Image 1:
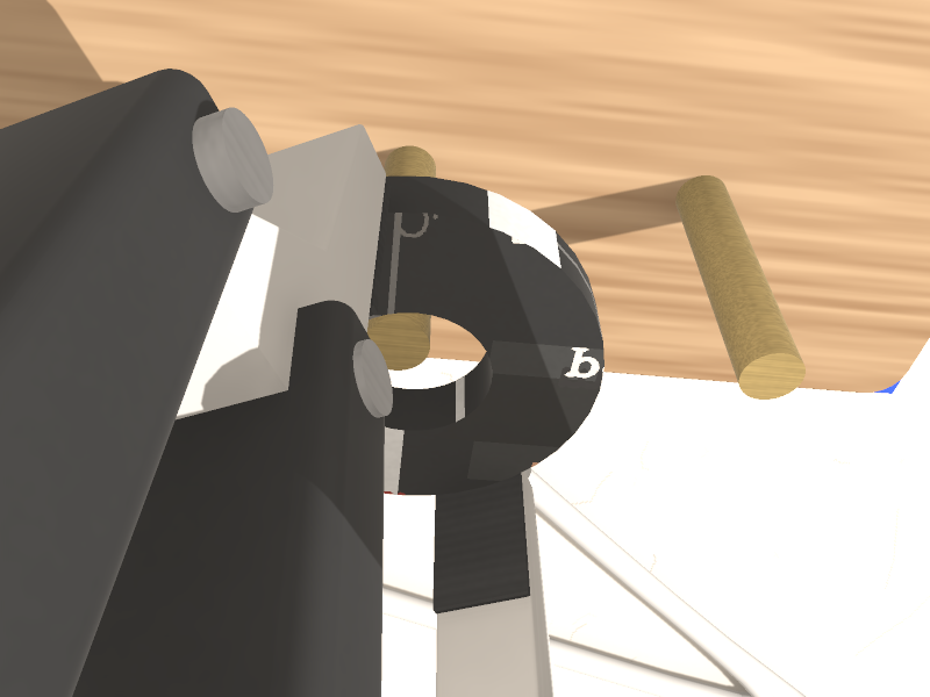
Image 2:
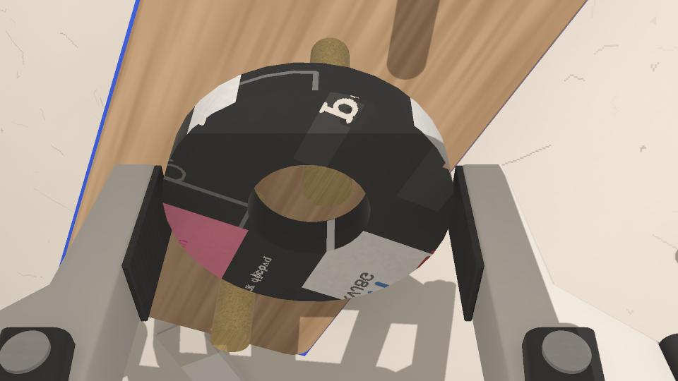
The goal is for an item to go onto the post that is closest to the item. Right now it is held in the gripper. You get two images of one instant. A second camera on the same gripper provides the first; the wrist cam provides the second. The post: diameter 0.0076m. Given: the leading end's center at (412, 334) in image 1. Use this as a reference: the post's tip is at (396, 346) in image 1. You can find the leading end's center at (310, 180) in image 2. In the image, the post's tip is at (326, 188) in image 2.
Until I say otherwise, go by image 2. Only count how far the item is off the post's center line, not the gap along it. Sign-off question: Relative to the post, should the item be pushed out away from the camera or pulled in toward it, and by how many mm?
Out away from the camera, 2.8 mm
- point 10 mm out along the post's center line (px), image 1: (391, 410)
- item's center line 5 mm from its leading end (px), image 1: (411, 365)
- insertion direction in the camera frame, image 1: [0.00, -0.67, 0.74]
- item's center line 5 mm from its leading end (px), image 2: (309, 204)
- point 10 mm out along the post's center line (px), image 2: (325, 237)
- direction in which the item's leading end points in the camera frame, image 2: [0.00, -0.67, 0.74]
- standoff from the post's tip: 1.6 mm
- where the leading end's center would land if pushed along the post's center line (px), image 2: (310, 173)
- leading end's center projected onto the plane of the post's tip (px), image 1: (413, 325)
